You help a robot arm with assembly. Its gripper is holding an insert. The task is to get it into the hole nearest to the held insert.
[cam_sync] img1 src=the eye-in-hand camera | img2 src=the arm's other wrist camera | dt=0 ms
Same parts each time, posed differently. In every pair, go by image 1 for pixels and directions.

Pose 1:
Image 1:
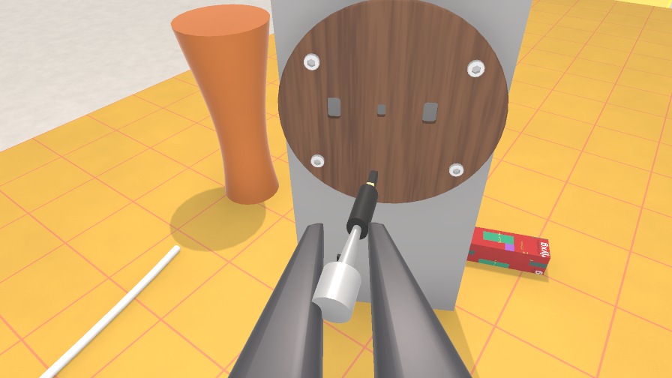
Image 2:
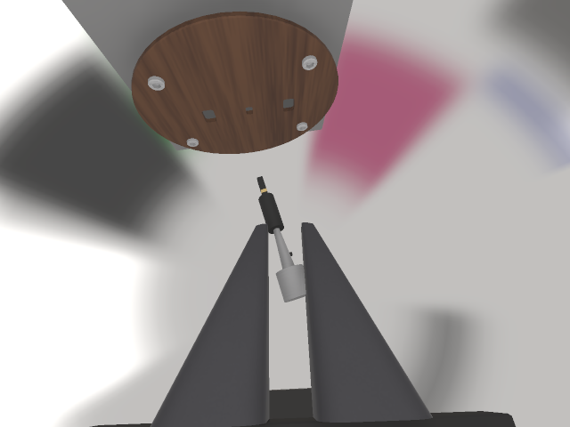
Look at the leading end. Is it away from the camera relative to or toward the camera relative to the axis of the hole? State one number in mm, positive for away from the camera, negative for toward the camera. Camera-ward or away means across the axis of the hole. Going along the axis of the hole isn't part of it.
4
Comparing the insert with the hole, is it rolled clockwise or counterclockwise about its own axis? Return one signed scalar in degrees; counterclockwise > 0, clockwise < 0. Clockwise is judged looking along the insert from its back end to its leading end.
-1
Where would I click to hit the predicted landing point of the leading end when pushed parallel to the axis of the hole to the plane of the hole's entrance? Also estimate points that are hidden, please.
(380, 119)

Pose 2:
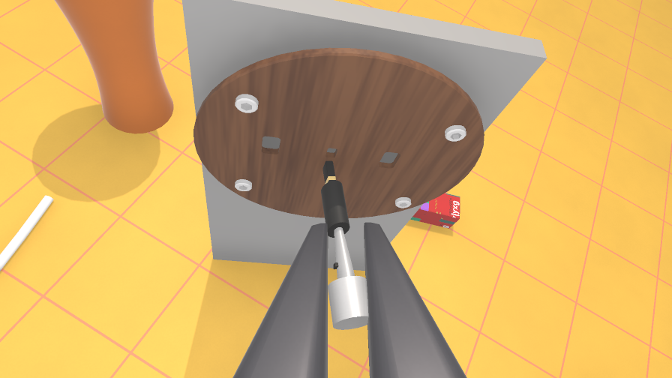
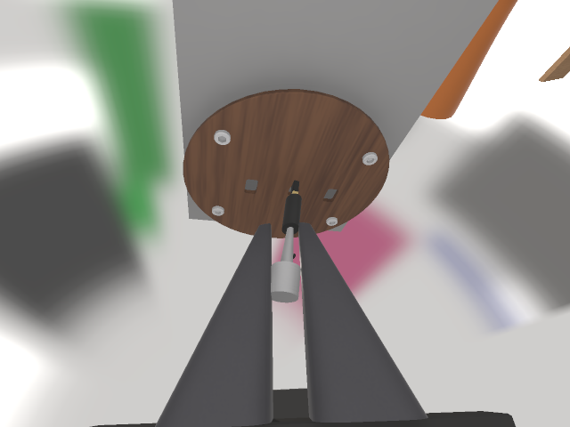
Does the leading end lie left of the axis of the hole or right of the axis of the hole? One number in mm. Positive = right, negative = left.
-1
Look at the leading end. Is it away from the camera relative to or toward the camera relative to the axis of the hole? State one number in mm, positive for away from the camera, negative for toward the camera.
6
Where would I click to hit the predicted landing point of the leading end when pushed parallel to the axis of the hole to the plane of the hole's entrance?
(327, 163)

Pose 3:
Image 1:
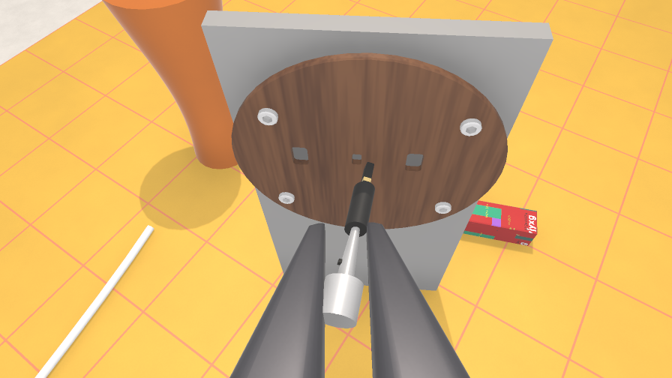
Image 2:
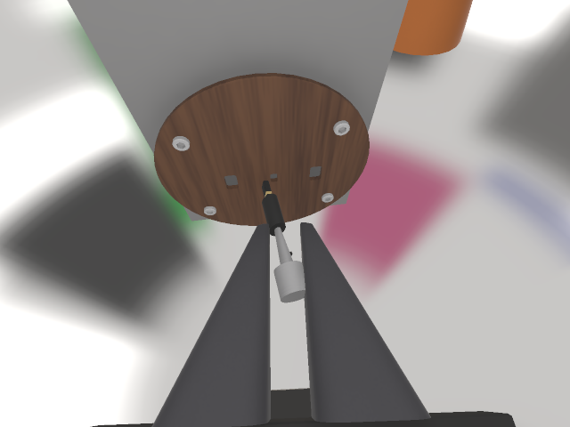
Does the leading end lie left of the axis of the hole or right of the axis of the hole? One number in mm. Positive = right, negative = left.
4
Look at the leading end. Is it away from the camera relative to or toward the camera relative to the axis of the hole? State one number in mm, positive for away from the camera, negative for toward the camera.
0
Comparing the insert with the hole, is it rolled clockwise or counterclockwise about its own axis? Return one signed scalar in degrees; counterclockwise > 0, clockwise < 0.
-13
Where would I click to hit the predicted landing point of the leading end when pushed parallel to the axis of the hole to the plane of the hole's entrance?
(369, 159)
